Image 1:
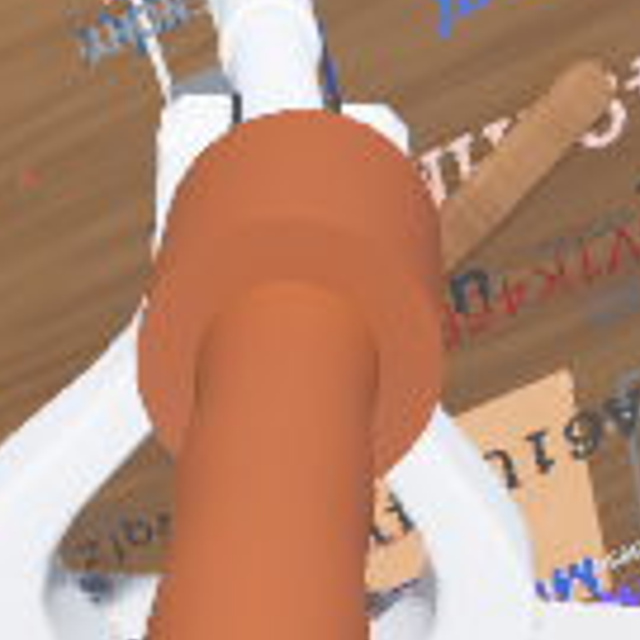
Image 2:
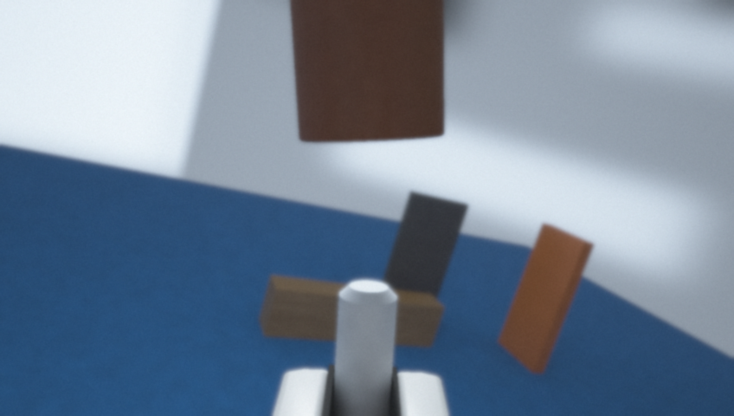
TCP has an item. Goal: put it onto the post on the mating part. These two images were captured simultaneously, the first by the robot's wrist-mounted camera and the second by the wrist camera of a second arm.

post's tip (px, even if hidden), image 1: (293, 203)
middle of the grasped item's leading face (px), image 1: (301, 248)
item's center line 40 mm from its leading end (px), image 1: (266, 561)
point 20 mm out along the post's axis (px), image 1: (307, 300)
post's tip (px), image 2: (368, 286)
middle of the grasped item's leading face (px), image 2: (371, 138)
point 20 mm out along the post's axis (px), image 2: (378, 136)
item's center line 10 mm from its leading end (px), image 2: (369, 62)
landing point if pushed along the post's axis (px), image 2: (363, 278)
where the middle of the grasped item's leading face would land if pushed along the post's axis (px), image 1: (287, 156)
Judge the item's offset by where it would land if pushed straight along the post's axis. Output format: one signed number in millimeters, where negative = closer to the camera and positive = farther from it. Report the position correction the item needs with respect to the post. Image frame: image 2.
-4
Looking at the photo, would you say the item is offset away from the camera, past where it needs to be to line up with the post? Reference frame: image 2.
Yes
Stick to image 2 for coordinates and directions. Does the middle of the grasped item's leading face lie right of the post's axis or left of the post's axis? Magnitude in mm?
left, 1 mm
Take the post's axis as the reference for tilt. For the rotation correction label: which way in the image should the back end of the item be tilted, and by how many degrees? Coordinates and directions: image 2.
Right, 6°
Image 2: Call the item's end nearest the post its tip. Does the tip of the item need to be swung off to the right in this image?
No.
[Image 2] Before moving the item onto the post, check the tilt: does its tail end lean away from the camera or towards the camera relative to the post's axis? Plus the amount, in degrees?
towards, 4°
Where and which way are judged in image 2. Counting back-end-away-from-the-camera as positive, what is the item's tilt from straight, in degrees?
-4 degrees
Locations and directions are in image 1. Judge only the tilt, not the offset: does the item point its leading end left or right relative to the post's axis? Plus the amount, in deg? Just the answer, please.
right, 6°
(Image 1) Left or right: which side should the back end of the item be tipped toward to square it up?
Right
